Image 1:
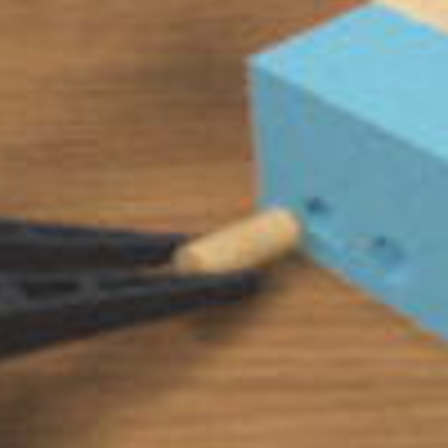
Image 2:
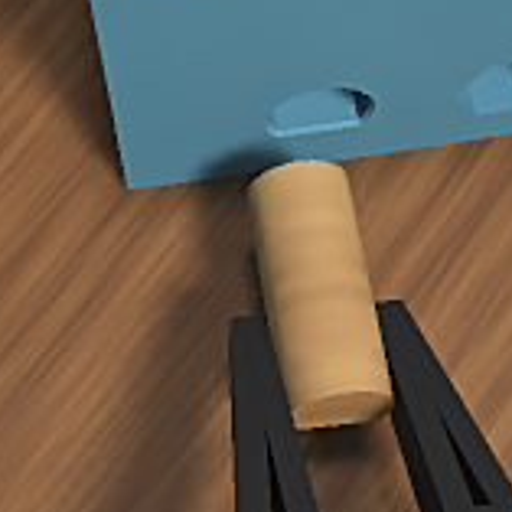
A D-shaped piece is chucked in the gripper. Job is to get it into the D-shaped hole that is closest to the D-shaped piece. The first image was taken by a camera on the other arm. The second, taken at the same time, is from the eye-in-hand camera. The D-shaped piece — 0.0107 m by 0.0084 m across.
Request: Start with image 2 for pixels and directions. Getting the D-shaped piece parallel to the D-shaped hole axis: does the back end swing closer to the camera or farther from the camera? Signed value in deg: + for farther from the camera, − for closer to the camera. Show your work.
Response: If it were straight, the D-shaped piece would be seen about 66° from end-on
It's seen about 60° from end-on
Its back end leans 66 - 60 = 6° closer to the camera, so its tip points farther from the camera
Answer: 6
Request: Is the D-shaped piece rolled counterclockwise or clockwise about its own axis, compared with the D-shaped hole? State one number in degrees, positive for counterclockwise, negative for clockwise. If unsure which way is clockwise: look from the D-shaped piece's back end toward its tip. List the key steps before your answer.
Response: Across its tip, its midline runs from [247, 192] to [346, 183]
Matched to the D-shaped hole, that would run from [246, 195] to [347, 180]
So it's rolled about 6° clockwise
Answer: -6
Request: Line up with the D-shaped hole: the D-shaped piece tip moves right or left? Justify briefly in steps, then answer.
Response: Tip at [297, 188], D-shaped hole at [320, 116]
Gap along the axis ≈ 8.0 mm
Pushed straight in, it lands at [285, 120]
Its miss has a component of 35.2 px left
Scale that way ≈ 9.32 px/mm
Offset = 35.2 / 9.32 = 3.8 mm
Answer: right
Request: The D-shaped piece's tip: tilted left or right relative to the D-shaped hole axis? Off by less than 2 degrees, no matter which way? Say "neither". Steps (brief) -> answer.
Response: Tip at [297, 188]
20 mm back along its center line: [330, 362]
If it were straight, that would be at [328, 370]
The difference has a component of 3.3 px right
At about 10.24 px/mm, that's 3.3 / 10.24 = 0.3 mm
Its back end leans asin(0.3 / 20) = 1° that way, so its tip points left
Answer: neither
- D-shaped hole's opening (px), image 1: [321, 223]
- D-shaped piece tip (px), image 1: [282, 231]
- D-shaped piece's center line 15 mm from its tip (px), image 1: [230, 254]
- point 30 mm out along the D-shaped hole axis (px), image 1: [216, 283]
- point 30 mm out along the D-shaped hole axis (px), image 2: [369, 383]
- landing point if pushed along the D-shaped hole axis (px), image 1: [309, 216]
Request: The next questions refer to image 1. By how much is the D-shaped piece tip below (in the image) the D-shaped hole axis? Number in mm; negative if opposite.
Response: -2.7
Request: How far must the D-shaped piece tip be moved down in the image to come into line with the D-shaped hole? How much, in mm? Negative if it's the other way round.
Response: 2.7
